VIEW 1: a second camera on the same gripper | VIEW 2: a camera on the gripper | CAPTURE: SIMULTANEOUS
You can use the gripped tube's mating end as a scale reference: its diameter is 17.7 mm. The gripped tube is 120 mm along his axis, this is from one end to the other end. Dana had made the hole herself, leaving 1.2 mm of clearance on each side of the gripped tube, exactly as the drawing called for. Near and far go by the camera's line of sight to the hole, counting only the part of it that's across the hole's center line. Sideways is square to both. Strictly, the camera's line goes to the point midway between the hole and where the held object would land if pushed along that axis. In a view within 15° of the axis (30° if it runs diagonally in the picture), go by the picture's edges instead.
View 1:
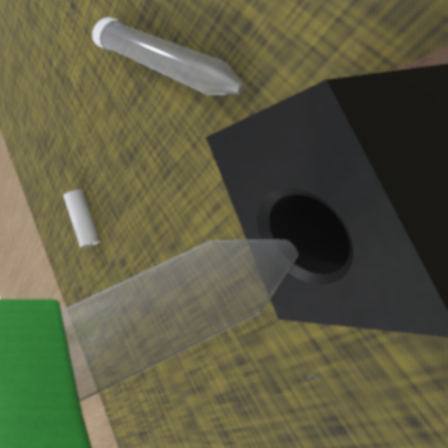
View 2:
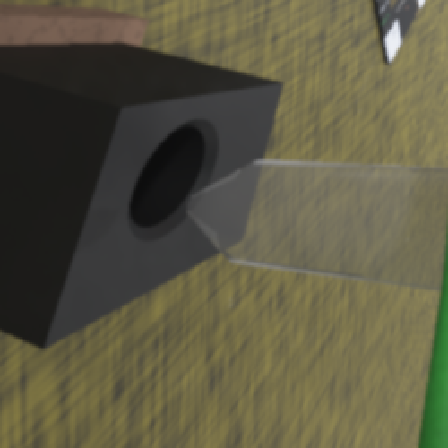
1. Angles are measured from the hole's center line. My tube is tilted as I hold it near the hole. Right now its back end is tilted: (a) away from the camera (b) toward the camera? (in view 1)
a
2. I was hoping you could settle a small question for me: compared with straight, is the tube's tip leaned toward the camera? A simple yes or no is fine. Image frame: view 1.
Yes
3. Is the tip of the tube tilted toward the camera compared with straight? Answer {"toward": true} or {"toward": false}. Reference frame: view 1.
{"toward": true}
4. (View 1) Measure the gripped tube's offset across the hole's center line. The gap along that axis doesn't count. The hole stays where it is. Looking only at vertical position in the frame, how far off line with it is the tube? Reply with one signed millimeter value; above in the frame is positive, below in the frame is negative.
-2.4 mm
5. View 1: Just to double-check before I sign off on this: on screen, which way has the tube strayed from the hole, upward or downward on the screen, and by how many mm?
Downward, 2.4 mm
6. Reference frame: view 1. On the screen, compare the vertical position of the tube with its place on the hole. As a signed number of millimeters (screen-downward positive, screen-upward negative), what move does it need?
-2.4 mm
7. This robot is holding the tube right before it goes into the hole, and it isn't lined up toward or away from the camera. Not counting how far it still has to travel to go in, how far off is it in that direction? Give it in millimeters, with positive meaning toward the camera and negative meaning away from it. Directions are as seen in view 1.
+2.7 mm
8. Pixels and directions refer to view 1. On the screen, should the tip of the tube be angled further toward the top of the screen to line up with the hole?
No
